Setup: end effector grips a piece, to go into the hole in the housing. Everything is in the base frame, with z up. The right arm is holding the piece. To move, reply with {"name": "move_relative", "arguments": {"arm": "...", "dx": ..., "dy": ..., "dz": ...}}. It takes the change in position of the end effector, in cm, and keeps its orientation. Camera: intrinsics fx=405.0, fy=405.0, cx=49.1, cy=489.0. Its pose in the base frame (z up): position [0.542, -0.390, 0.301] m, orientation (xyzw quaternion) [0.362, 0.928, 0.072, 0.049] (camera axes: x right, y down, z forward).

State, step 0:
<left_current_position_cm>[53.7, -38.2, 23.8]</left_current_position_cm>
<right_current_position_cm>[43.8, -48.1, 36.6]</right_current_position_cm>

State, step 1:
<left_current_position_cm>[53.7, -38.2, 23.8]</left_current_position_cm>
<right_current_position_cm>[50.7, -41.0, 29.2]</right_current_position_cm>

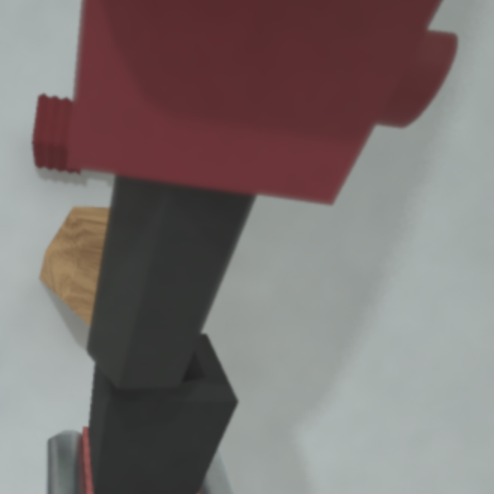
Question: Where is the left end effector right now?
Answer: [53.7, -38.2, 23.8]
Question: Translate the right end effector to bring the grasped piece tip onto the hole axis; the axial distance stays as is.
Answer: {"name": "move_relative", "arguments": {"arm": "right", "dx": -0.5, "dy": 0.0, "dz": -0.4}}
